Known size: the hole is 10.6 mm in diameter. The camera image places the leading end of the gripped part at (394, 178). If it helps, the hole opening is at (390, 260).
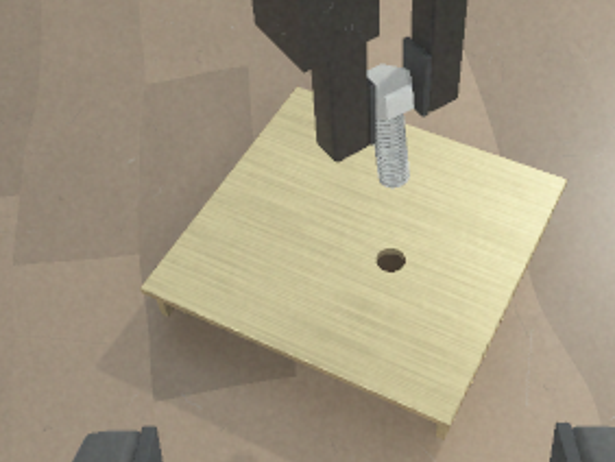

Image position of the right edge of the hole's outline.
(405, 260)

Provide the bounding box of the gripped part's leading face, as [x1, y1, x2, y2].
[379, 168, 409, 188]

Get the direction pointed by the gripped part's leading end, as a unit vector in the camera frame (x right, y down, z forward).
[0.11, 0.69, 0.72]

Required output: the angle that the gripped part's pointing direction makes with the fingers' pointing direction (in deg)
9°

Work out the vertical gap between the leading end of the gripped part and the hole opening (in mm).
44.6 mm

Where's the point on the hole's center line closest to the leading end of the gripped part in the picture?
(392, 176)

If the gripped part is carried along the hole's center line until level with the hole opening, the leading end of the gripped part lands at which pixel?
(392, 261)

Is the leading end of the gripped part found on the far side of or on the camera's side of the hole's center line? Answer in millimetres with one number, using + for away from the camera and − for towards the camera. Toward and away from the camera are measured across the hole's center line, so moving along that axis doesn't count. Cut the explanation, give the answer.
-0.8

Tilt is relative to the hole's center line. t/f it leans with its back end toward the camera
false

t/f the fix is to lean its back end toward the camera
true

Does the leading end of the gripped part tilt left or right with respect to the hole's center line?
right
